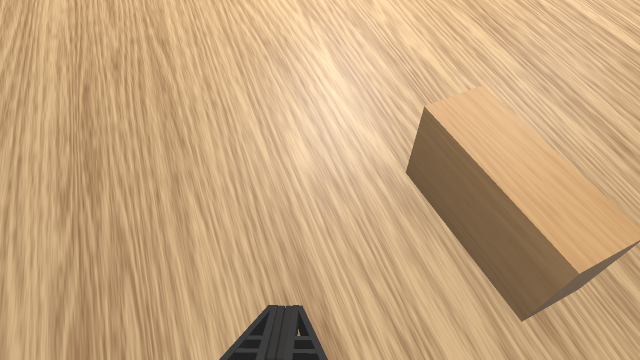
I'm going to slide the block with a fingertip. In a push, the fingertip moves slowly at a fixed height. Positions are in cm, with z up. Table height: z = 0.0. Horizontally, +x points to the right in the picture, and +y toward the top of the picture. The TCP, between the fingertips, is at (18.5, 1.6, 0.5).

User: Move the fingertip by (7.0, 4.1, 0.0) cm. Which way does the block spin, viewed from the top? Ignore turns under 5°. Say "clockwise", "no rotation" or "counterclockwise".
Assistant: clockwise

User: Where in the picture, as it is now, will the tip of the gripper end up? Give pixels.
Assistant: (477, 205)

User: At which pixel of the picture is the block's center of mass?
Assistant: (501, 197)

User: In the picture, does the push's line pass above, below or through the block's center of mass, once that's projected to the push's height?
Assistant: Above it

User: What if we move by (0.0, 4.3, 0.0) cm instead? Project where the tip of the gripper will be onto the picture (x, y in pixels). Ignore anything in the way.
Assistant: (291, 200)

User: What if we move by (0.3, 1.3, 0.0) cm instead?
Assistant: (296, 274)

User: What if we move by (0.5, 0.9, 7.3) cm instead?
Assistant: (294, 130)
